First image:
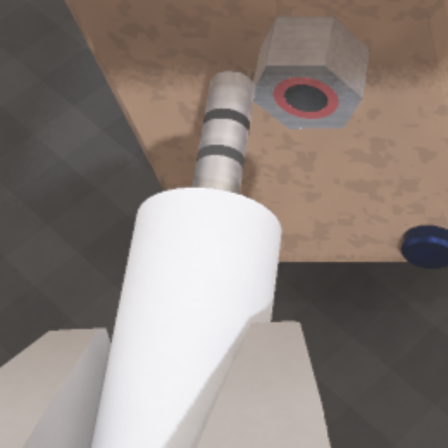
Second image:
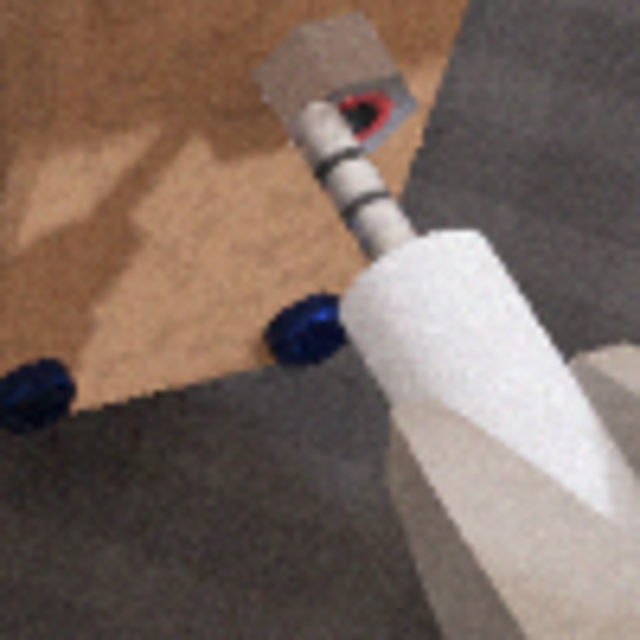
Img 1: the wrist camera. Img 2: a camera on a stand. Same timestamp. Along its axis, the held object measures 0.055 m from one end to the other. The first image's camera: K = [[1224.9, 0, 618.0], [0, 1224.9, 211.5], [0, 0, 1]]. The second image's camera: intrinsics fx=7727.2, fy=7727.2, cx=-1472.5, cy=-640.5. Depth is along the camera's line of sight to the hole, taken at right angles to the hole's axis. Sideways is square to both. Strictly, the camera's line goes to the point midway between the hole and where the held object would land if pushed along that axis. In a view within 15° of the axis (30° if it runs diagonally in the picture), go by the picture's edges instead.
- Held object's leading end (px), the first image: (233, 80)
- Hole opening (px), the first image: (306, 98)
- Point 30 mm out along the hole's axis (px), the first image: (245, 424)
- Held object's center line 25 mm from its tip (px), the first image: (189, 358)
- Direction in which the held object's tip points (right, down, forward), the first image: [-0.04, -0.84, 0.53]
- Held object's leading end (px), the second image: (307, 114)
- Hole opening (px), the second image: (354, 120)
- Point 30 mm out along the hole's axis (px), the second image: (573, 478)
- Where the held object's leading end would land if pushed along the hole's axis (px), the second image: (298, 99)
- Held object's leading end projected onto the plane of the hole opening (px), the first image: (236, 68)

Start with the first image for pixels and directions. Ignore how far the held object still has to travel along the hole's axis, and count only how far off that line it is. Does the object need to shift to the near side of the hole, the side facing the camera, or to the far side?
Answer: far

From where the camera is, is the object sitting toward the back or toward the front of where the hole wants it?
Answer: front

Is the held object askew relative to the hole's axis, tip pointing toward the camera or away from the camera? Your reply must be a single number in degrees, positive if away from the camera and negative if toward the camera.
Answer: -1

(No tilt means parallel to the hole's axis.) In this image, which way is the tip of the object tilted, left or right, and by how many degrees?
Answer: Left, 3 degrees

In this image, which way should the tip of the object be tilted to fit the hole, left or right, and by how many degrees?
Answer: Right, 3 degrees

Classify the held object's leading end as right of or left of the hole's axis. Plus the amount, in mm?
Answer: Left, 5.9 mm

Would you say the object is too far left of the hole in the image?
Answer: Yes

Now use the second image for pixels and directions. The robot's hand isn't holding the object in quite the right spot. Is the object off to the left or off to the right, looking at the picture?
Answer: It's off to the left.

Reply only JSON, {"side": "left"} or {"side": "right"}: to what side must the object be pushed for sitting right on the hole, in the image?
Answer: {"side": "right"}

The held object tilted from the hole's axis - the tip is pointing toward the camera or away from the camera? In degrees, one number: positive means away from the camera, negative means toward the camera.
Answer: -3
